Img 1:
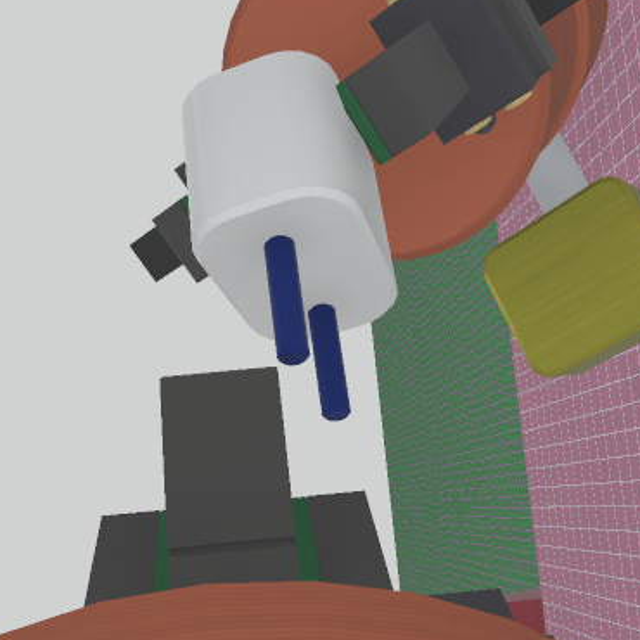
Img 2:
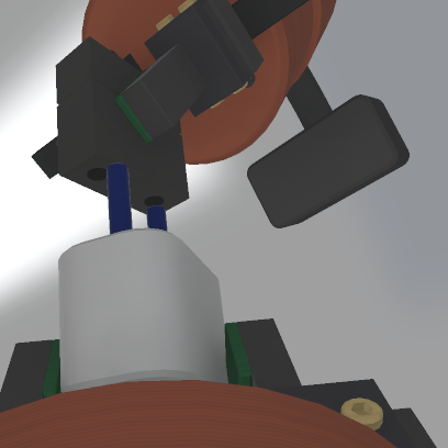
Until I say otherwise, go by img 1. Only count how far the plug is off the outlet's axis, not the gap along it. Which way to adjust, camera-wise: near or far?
Near.
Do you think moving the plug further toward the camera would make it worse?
No
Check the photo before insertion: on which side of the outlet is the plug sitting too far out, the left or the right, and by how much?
The right, 12.1 mm
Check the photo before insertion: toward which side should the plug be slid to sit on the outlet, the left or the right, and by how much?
The left, 12.1 mm
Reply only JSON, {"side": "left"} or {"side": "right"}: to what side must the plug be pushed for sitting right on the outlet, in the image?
{"side": "left"}
